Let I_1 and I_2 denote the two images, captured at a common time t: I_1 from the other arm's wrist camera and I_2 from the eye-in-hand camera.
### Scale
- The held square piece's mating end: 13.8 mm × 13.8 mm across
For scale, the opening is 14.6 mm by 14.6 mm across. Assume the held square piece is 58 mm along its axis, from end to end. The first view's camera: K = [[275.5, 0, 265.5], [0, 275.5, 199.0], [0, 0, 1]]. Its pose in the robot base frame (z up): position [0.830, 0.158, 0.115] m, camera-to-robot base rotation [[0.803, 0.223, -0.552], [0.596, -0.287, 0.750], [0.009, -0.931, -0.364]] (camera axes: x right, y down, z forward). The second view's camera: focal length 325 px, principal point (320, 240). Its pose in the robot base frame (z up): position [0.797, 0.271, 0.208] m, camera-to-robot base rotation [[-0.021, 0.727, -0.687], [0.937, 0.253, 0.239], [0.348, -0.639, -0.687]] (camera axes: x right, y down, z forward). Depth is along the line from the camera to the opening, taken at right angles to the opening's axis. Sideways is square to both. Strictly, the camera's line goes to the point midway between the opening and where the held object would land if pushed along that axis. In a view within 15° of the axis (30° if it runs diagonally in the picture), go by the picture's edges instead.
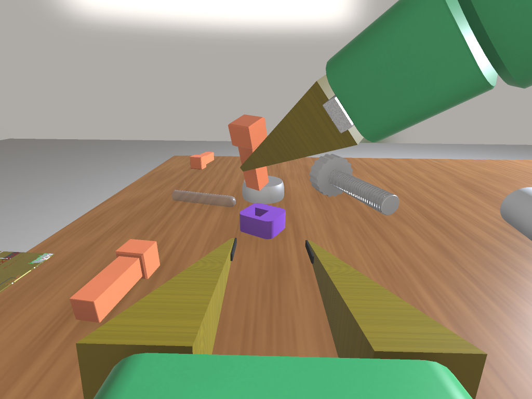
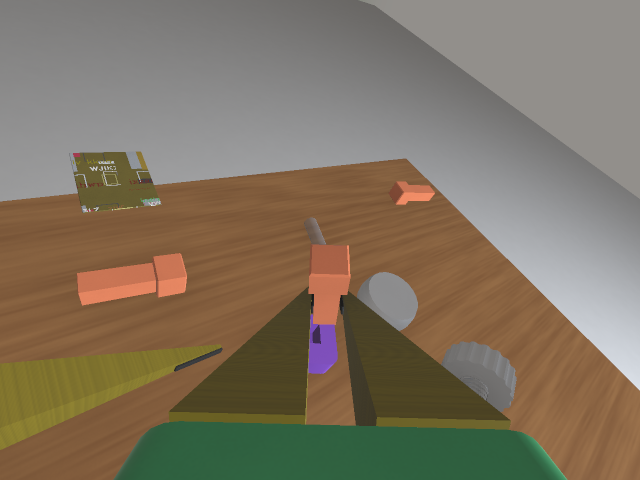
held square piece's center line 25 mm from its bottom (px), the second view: (326, 293)
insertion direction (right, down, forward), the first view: [-0.01, 0.93, 0.36]
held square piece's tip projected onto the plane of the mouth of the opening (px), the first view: (257, 211)
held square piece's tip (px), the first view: (257, 184)
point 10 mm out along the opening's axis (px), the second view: (315, 325)
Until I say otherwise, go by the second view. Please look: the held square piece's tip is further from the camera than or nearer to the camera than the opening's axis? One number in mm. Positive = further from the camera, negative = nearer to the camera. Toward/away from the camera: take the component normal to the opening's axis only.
0.8
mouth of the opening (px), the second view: (310, 332)
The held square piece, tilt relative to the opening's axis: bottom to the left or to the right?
right
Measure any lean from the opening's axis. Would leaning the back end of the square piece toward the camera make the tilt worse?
Yes
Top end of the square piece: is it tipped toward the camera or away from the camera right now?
toward
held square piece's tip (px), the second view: (324, 314)
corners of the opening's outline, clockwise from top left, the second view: (299, 321), (319, 323), (320, 343), (299, 341)
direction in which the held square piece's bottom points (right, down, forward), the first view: [0.13, 0.78, 0.62]
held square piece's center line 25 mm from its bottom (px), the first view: (253, 159)
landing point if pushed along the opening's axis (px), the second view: (311, 332)
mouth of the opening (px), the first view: (257, 211)
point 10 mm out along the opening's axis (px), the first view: (257, 201)
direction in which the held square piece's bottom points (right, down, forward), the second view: [-0.03, 0.64, 0.77]
